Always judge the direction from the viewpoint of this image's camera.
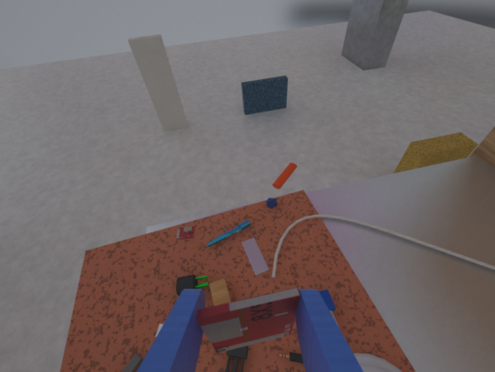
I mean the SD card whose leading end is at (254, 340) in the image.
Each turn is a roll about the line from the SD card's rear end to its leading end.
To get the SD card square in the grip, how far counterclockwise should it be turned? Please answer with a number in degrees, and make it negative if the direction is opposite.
-11
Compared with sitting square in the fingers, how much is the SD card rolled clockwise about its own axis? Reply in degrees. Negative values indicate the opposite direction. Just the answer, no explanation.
-11
